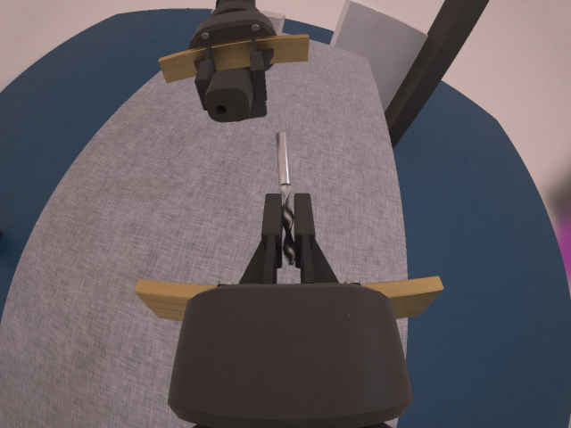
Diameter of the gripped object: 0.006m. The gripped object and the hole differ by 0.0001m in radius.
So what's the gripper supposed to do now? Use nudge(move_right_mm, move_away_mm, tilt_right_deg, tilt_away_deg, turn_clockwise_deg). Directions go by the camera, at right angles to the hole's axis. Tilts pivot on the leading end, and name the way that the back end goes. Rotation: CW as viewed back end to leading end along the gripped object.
nudge(-33.1, -7.4, -6, -10, 0)
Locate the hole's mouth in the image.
[220, 109]
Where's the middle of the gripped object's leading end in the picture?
[281, 134]
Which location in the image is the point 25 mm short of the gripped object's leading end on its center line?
[284, 176]
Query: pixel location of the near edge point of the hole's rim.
[220, 105]
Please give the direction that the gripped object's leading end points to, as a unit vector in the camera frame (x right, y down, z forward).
[-0.07, -0.97, 0.25]
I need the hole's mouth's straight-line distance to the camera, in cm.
12.6 cm
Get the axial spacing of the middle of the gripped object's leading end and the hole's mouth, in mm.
5
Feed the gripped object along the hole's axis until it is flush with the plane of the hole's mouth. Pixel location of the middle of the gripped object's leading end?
[281, 127]
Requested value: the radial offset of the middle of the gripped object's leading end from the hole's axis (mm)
34
